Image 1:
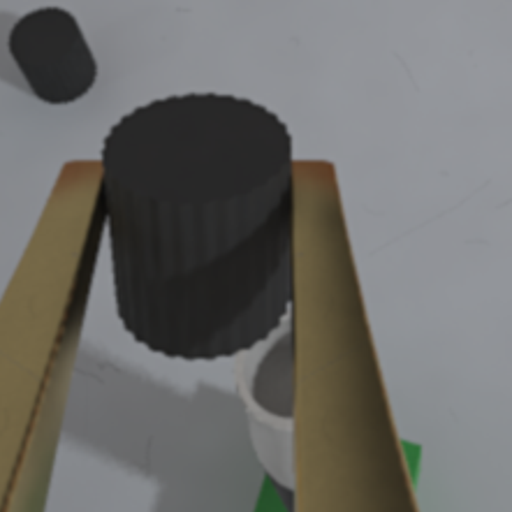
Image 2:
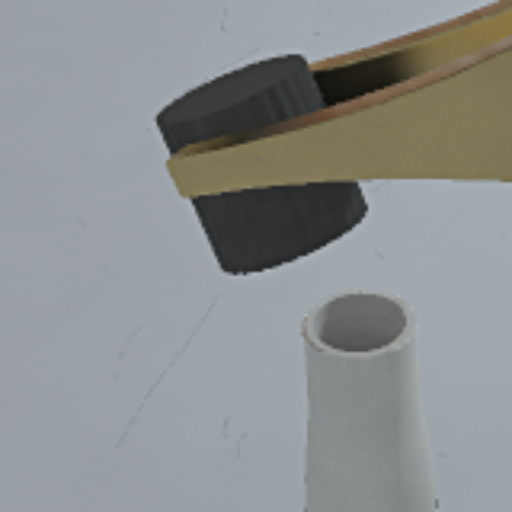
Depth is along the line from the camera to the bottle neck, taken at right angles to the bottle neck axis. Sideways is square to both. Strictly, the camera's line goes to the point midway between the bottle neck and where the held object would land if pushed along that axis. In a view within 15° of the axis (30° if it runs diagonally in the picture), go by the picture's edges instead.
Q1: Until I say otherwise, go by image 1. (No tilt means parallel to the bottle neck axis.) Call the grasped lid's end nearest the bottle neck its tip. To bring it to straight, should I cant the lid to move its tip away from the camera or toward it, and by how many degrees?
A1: Tip away from the camera, 23.0°

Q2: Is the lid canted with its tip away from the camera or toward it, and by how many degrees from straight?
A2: Tip toward the camera, 23.0°

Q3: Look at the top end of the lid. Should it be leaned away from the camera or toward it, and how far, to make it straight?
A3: Toward the camera, 23.0 degrees

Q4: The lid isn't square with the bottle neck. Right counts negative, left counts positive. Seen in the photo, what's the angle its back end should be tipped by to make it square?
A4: 15.0°

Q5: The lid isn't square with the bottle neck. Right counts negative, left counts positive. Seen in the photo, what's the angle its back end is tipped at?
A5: -15.0°

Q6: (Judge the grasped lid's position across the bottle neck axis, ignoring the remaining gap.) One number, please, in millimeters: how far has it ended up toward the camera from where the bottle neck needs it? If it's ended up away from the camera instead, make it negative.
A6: -8 mm

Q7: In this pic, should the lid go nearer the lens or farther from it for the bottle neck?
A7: Nearer

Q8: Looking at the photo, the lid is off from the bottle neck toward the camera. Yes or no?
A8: No

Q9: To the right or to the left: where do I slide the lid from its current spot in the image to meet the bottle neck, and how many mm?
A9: To the right, 8 mm

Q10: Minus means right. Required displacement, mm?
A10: -8 mm
